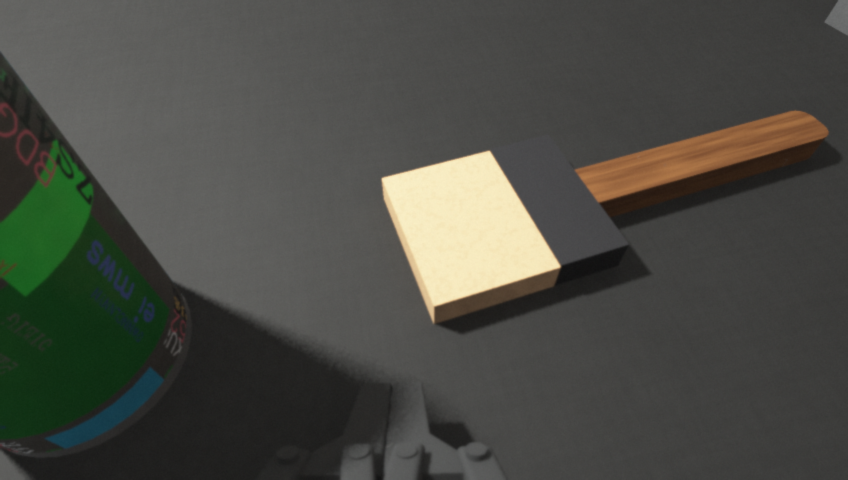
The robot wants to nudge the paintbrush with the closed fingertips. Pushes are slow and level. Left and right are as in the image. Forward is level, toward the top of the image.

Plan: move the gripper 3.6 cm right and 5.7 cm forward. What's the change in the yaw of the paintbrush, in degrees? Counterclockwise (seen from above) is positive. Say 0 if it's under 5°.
-10
